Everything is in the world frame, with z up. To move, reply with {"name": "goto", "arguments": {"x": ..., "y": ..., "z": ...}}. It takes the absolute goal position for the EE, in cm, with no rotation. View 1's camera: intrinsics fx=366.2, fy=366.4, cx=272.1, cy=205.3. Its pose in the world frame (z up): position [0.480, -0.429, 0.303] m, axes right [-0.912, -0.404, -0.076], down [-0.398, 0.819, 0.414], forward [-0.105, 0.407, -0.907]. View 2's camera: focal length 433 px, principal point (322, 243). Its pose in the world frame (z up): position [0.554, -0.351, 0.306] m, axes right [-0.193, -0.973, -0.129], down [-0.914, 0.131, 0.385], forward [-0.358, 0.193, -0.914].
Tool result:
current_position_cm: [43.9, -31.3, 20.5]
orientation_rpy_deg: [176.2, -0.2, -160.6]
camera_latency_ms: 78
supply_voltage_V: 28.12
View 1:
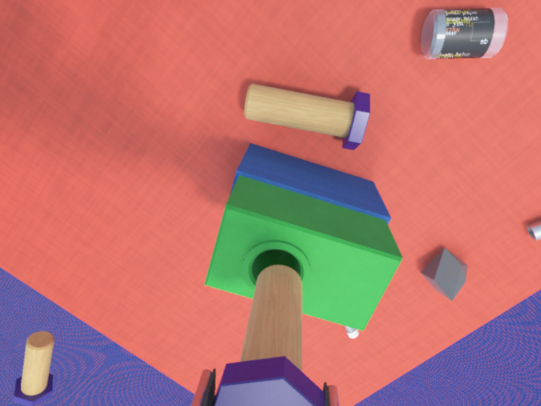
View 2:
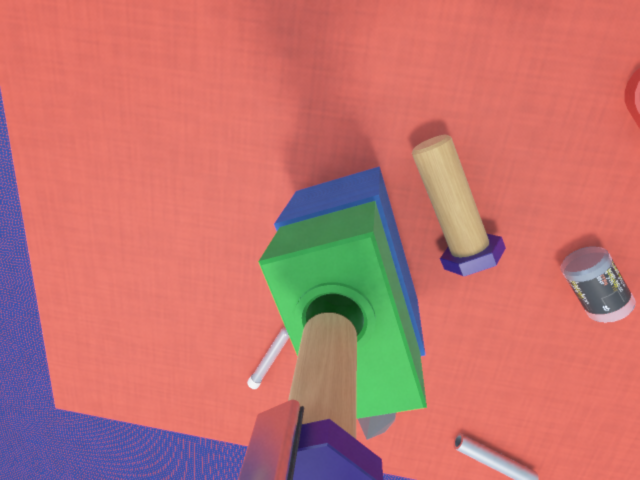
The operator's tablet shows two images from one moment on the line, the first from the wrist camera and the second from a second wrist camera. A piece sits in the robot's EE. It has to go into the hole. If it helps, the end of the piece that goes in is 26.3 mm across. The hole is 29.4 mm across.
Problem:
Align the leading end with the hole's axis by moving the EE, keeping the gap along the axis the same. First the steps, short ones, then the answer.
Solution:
Now at [43.9, -31.3, 20.5]
Move by [0.4, -0.2, 0.0]
x: 43.9 + 0.4 = 44.3
y: -31.3 - 0.2 = -31.5
z: 20.5 + 0.0 = 20.5
Final answer: {"name": "goto", "arguments": {"x": 44.3, "y": -31.5, "z": 20.5}}
